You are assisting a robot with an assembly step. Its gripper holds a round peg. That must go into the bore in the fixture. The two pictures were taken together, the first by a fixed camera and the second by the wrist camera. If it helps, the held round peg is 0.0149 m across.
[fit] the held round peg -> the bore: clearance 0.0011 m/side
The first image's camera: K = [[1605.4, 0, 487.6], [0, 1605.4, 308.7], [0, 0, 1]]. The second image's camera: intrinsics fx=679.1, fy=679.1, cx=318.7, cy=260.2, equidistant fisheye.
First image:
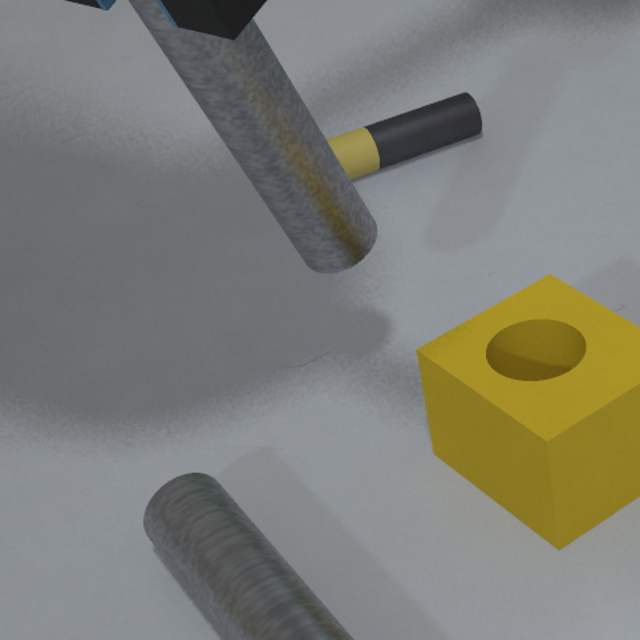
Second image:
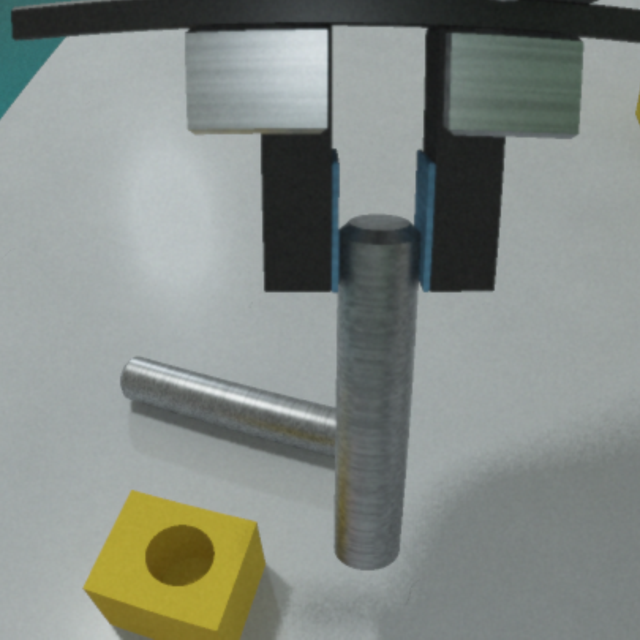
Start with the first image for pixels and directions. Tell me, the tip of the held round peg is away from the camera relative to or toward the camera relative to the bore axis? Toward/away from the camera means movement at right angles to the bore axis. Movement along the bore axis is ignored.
away
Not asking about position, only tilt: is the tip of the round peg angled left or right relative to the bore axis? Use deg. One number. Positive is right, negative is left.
15
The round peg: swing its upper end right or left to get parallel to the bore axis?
right
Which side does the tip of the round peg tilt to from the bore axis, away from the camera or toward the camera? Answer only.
away
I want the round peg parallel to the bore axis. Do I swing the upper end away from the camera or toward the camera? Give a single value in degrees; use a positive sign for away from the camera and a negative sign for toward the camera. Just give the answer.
14
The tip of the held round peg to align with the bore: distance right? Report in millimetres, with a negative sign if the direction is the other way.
31
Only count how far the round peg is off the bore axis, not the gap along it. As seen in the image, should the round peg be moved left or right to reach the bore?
Right
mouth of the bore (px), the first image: (535,349)
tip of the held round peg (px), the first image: (343,247)
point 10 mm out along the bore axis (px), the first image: (530,301)
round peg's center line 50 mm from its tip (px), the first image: (222,56)
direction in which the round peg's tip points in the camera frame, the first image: [0.32, 0.59, 0.74]
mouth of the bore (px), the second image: (179,554)
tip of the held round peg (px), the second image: (366,554)
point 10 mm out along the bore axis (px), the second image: (171,535)
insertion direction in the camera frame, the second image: [0.03, 0.78, 0.62]
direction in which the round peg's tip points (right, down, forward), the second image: [0.00, 0.95, 0.32]
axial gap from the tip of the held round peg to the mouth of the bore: 5 mm
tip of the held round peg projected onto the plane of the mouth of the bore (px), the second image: (365,564)
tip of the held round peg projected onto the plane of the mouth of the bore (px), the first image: (348,271)
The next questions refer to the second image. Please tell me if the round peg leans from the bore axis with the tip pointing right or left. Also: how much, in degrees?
left, 6°
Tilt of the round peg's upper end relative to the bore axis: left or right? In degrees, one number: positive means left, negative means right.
-6
